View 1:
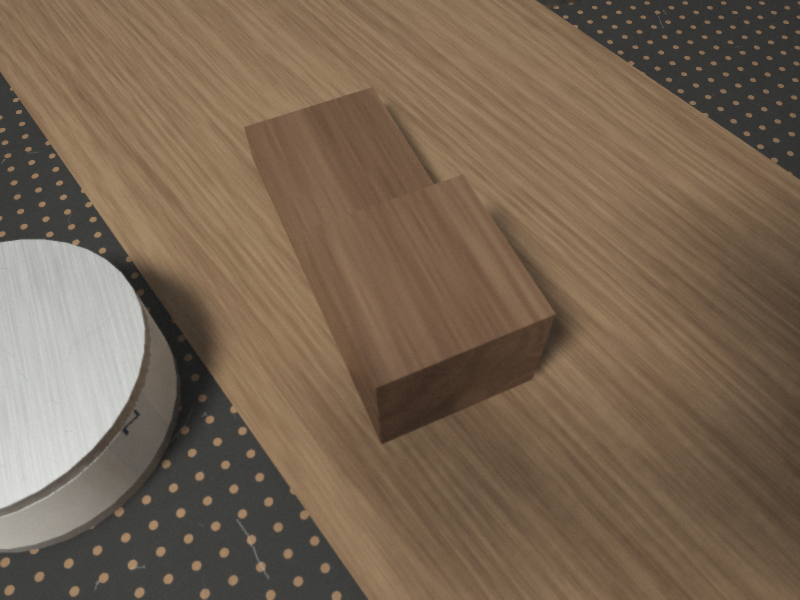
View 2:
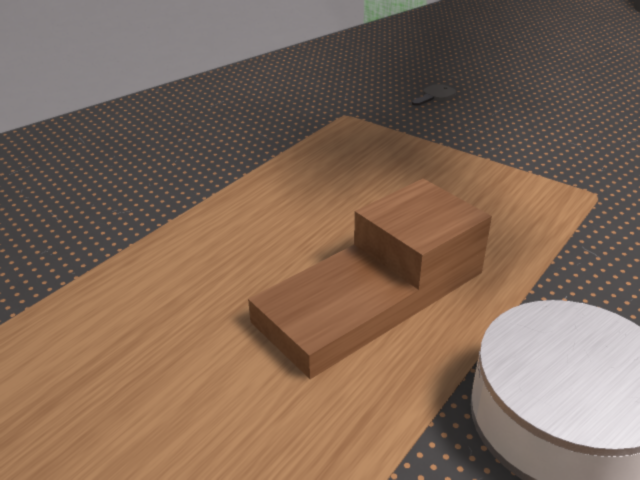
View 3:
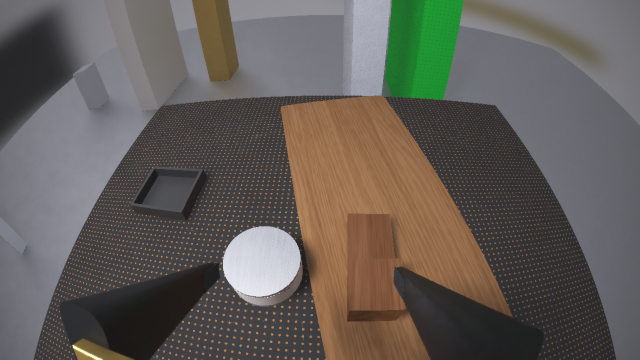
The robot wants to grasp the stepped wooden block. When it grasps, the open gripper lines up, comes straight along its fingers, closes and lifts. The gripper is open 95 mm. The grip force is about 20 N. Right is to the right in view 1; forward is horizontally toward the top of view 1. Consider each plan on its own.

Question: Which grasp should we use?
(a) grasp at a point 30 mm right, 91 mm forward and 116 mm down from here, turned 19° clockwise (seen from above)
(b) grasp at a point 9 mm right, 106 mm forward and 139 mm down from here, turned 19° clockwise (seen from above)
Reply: (b)

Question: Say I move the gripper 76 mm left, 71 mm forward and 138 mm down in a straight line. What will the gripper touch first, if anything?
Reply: The can

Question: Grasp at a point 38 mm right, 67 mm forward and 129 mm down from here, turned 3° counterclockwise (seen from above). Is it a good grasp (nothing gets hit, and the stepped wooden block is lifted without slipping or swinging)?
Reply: Yes
